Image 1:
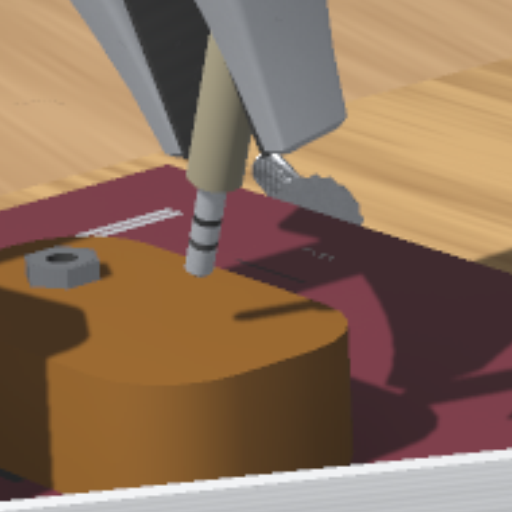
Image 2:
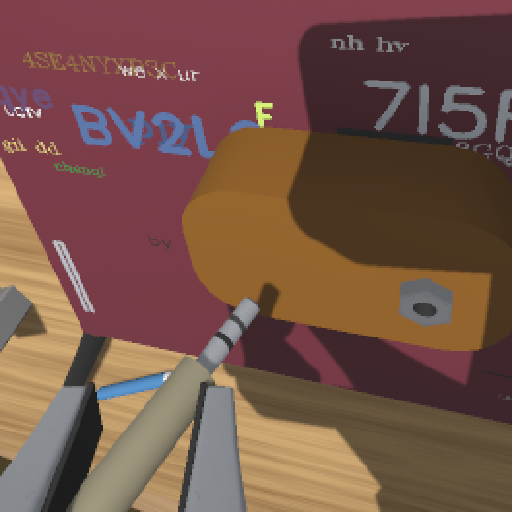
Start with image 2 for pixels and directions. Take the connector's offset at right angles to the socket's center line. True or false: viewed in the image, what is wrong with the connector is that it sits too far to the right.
False

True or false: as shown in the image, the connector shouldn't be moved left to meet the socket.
True

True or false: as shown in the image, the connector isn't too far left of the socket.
False

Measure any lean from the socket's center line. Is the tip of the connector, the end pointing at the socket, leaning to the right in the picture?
Yes

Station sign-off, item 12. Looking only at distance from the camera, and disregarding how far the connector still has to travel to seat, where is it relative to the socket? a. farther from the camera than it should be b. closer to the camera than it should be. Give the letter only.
a

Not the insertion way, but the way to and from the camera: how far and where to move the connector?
3 mm closer to the camera

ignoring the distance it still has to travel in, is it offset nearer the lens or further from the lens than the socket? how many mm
further from the lens, 3 mm
